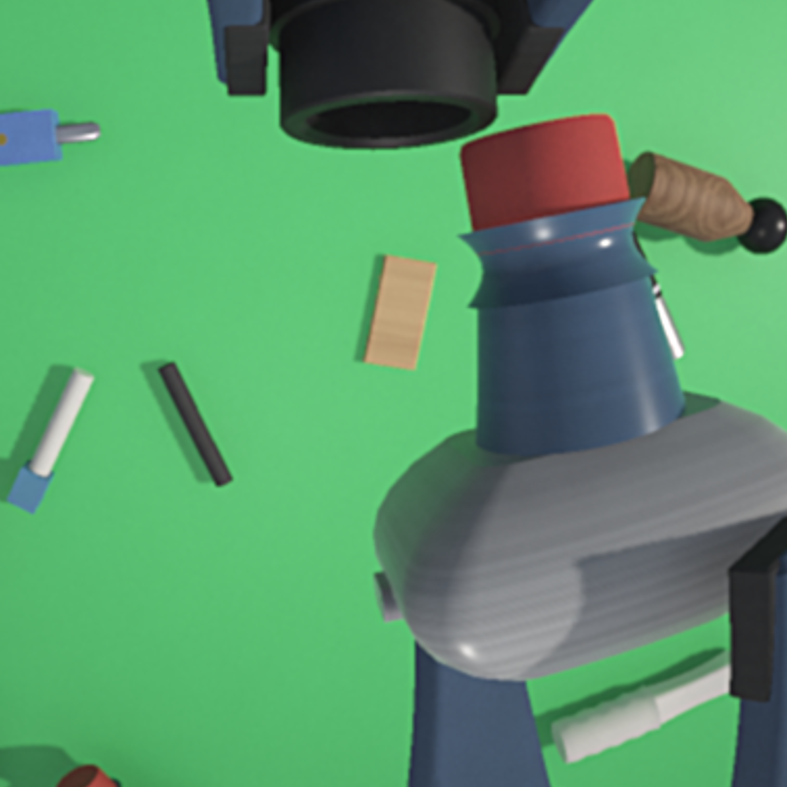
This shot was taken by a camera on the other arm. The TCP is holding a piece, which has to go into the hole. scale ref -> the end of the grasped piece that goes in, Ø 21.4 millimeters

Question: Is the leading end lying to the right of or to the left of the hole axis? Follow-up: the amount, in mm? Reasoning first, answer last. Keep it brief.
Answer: Leading end at [535, 131], hole at [389, 126]
Gap along the axis ≈ 1.8 mm
Pushed straight in, it lands at [534, 119]
Its miss has a component of 145.5 px to the right
Scale that way ≈ 7.54 px/mm
Offset = 145.5 / 7.54 = 19.3 mm
Final answer: Right, 19.3 mm

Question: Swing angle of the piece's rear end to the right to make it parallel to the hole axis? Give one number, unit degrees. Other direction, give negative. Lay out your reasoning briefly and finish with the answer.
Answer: Leading end at [535, 131]
50 mm back along its center line: [588, 498]
If it were straight, that would be at [551, 515]
The difference has a component of 42.4 px to the right
At about 7.63 px/mm, that's 42.4 / 7.63 = 5.6 mm
Its rear end leans asin(5.6 / 50) = 6° that way, so its leading end points to the left
Final answer: -6

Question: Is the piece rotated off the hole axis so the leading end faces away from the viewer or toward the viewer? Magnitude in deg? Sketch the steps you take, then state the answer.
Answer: If it were straight, the piece would be seen about 77° from end-on
It's seen about 84° from end-on
Its rear end leans 84 - 77 = 7° away from the viewer, so its leading end points toward the viewer
Final answer: Toward, 7 deg

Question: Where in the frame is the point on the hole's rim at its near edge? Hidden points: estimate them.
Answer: [379, 103]
